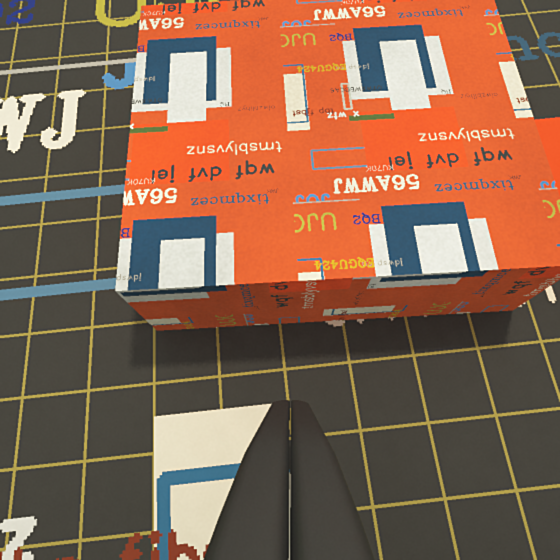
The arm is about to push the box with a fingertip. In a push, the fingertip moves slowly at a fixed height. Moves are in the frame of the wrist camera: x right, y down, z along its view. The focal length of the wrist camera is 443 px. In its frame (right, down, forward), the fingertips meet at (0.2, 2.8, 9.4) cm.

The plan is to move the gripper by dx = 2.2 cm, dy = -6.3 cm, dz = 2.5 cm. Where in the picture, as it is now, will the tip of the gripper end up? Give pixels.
(371, 147)

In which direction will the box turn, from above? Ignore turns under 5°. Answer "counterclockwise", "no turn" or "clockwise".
counterclockwise

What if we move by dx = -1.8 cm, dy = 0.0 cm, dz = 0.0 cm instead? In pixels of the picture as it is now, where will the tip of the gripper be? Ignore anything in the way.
(203, 409)

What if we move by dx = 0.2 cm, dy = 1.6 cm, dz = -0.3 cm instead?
(299, 493)

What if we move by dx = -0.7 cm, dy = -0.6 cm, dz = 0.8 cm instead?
(259, 373)

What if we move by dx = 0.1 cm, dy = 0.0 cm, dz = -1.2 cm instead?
(296, 429)
